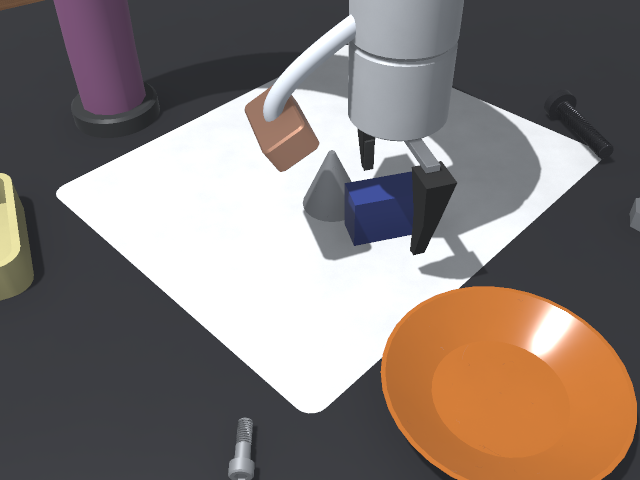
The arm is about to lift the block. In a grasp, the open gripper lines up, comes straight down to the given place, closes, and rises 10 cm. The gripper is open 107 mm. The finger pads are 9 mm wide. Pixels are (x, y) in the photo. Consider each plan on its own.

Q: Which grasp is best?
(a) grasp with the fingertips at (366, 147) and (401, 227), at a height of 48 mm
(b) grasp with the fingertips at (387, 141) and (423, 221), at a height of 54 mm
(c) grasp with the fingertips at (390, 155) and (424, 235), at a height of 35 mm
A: (c)

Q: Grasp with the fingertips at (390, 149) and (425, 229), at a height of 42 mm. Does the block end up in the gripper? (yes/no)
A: yes

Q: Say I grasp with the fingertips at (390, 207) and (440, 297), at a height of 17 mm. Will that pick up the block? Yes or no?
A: No

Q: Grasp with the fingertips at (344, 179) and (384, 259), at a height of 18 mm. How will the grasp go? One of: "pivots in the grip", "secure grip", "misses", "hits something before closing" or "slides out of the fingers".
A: hits something before closing
